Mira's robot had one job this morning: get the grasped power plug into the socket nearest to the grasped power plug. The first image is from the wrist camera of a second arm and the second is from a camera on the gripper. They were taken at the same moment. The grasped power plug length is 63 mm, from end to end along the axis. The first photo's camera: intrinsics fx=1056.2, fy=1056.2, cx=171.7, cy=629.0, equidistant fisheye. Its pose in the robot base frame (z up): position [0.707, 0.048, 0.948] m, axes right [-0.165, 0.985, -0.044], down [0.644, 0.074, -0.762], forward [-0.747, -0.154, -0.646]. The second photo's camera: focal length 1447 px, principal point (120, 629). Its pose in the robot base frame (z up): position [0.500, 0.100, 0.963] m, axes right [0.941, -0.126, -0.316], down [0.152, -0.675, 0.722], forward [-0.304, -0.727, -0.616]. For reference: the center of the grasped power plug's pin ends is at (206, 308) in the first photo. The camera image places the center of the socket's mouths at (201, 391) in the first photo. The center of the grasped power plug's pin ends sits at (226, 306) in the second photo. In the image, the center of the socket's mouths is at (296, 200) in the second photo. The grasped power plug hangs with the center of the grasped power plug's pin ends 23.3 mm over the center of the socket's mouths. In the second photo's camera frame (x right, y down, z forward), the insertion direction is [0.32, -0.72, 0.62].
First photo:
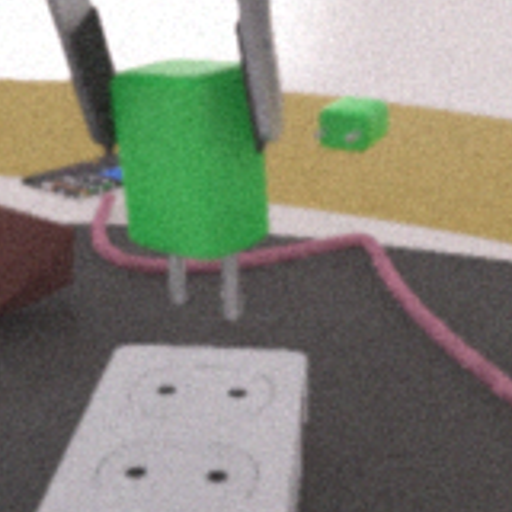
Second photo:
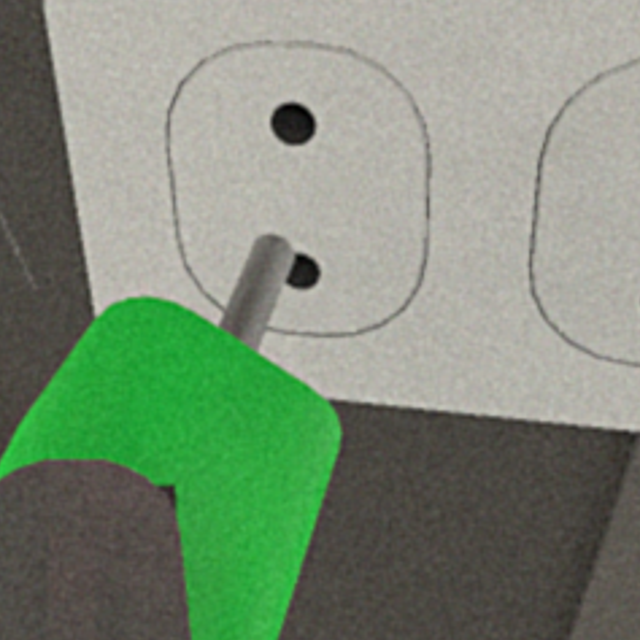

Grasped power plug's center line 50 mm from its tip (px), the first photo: (188, 119)
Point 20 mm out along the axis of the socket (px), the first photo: (199, 322)
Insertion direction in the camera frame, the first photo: [0.04, 0.76, 0.65]
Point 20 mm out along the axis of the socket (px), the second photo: (251, 302)
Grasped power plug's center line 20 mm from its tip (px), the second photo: (171, 436)
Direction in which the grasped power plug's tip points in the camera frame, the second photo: [0.31, -0.76, 0.57]
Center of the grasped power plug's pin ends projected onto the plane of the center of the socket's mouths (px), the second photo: (281, 187)
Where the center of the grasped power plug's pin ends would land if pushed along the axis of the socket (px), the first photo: (208, 389)

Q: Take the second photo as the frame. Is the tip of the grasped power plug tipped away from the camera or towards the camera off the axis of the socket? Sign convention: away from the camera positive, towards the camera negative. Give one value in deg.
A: -3

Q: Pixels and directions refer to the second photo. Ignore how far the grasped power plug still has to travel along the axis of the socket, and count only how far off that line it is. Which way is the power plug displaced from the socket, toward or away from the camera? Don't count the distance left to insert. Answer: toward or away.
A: toward

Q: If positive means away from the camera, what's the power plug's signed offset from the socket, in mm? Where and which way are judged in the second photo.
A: -0.8 mm

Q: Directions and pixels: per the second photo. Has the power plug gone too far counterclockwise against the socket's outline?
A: No

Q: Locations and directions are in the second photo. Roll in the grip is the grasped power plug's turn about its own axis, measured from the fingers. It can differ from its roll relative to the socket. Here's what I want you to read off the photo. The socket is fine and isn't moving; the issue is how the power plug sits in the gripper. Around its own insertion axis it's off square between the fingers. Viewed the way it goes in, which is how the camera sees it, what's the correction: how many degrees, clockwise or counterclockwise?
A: 28 degrees counterclockwise

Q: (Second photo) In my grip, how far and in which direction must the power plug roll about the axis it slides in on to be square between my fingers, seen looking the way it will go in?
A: 28° counterclockwise

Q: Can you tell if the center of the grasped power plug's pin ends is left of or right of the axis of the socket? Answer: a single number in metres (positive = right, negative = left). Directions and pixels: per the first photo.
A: 0.0018

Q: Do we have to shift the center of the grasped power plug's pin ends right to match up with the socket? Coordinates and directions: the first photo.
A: No
